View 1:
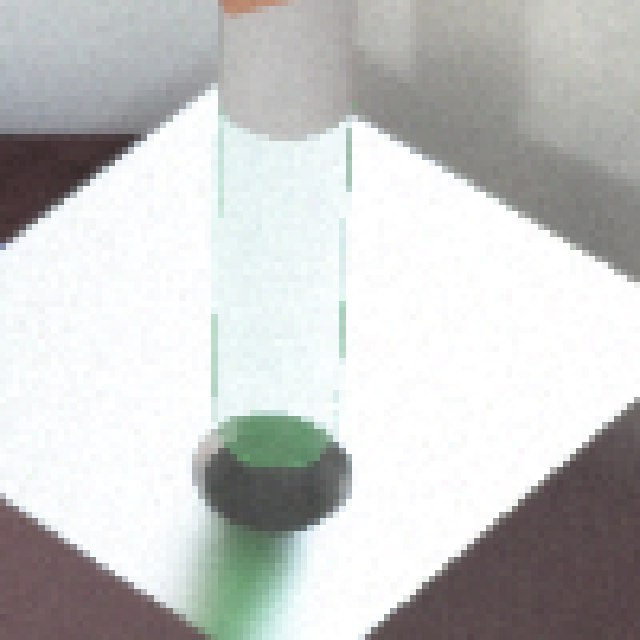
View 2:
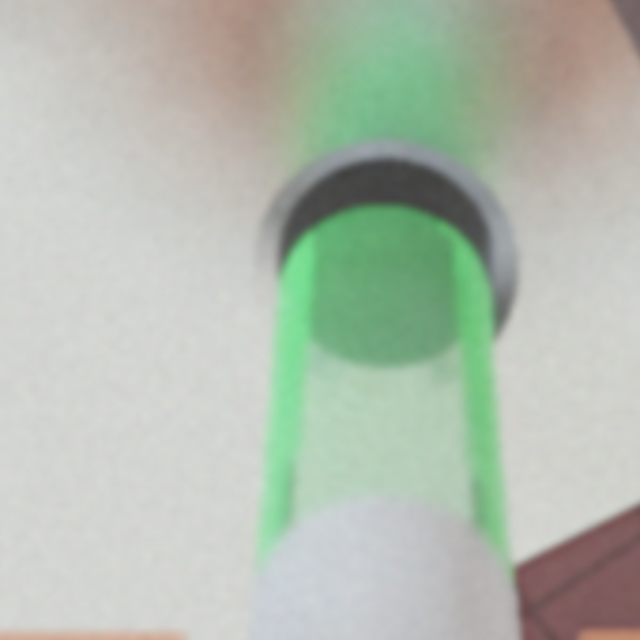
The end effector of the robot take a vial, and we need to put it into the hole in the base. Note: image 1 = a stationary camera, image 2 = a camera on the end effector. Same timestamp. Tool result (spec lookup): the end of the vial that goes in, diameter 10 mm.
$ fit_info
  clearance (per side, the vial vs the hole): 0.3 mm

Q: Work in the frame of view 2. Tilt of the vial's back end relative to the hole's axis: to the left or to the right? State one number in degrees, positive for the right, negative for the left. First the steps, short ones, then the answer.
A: Tip at (383, 302)
30 mm back along its center line: (383, 562)
If it were straight, that would be at (373, 536)
The difference has a component of 10.4 px to the right
At about 25.62 px/mm, that's 10.4 / 25.62 = 0.4 mm
Its back end leans asin(0.4 / 30) = 1° that way, so its tip points to the left
=> 1

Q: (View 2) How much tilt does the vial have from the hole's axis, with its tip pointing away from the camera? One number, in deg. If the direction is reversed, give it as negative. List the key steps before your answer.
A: If it were straight, the vial would be seen about 18° from end-on
It's seen about 20° from end-on
Its back end leans 20 - 18 = 2° further from the camera, so its tip points nearer to the camera
=> -2

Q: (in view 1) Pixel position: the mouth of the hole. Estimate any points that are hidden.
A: (272, 472)

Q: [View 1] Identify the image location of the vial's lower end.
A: (276, 425)

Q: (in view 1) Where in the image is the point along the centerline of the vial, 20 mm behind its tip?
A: (281, 240)

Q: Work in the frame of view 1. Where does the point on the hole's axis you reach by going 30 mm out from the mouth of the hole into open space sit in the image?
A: (292, 189)

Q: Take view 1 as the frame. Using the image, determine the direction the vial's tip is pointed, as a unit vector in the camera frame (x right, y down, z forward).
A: [0.06, 0.79, 0.61]

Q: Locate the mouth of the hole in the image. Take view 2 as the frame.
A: (385, 270)

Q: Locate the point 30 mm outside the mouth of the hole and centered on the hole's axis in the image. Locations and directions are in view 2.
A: (377, 491)

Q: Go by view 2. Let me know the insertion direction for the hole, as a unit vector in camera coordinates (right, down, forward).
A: [0.01, -0.41, 0.91]

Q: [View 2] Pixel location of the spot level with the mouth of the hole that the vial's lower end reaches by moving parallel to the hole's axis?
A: (384, 269)

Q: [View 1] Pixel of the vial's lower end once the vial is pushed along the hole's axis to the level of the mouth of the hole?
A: (272, 471)

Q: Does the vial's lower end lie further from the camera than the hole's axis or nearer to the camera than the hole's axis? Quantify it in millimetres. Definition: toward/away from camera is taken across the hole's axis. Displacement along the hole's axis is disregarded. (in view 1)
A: 0.1 mm further
